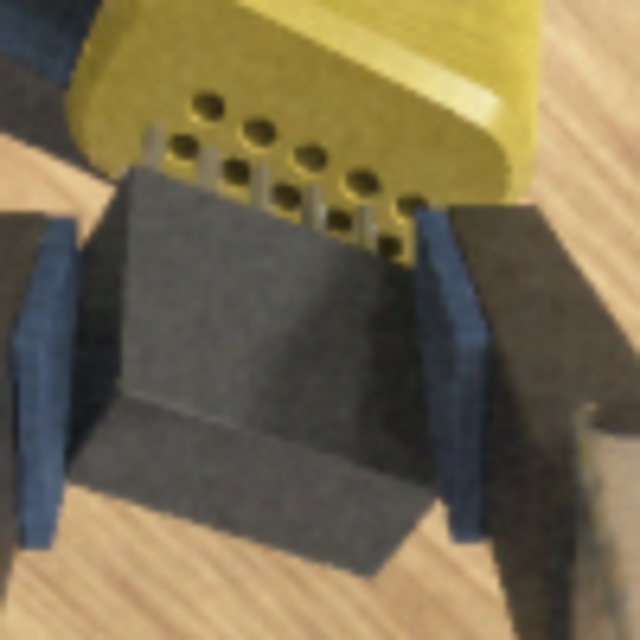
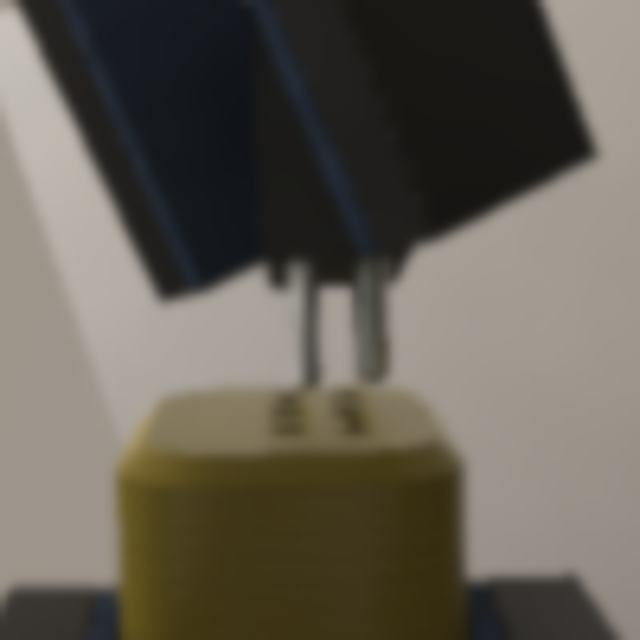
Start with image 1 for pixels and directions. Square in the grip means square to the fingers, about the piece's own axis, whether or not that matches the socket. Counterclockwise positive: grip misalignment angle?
-27°
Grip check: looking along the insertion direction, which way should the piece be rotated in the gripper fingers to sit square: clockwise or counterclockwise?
Counterclockwise
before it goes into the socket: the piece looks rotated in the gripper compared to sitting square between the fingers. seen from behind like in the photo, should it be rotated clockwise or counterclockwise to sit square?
counterclockwise
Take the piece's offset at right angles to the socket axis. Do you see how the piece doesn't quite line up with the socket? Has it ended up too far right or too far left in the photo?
It's ended up too far left.
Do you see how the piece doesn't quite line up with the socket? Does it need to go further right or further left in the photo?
It needs to go further right.
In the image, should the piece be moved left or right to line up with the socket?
Right
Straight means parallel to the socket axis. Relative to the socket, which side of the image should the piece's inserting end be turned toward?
Right
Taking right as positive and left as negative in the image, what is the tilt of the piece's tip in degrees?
-9°
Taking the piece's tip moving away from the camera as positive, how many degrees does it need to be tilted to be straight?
2°
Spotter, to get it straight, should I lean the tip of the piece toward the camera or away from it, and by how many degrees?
Away from the camera, 2°
